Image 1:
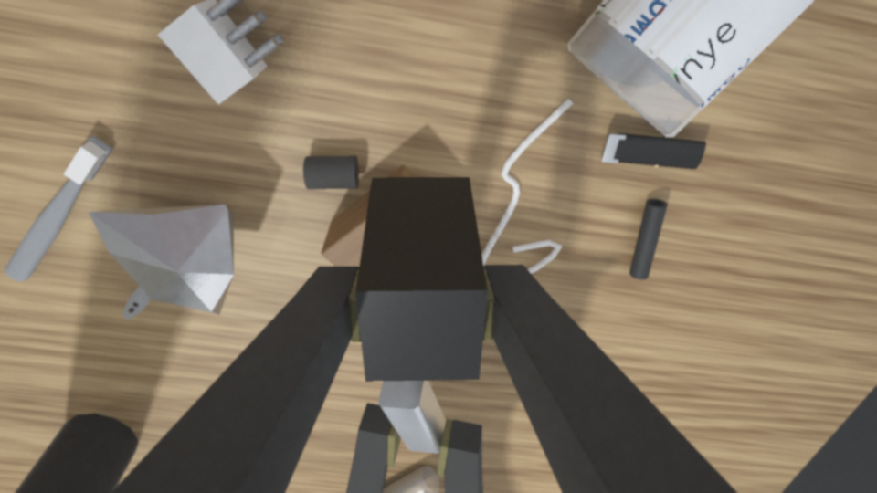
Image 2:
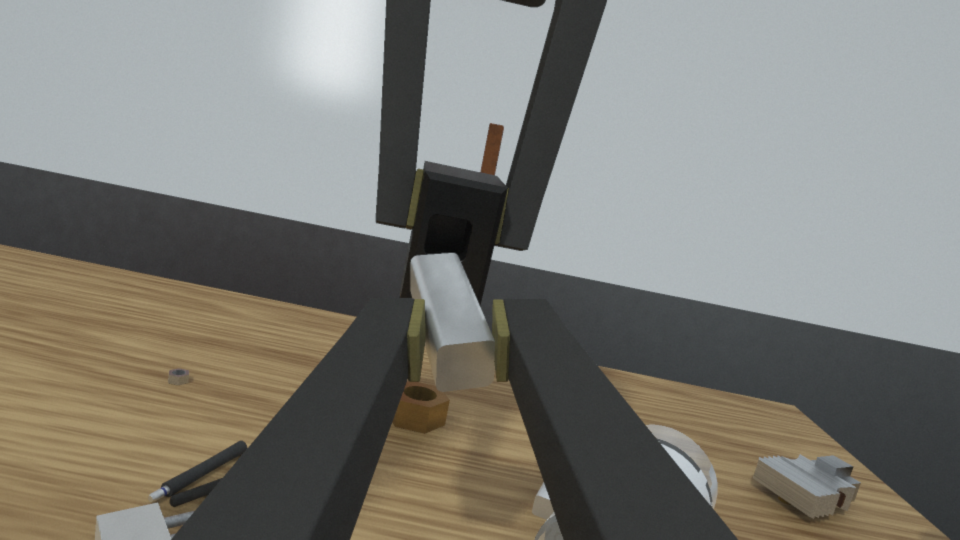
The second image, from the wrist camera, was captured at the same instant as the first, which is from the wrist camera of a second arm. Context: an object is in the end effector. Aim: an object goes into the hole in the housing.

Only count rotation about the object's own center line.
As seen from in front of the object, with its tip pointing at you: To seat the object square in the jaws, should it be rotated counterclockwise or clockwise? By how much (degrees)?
Clockwise, 2 degrees
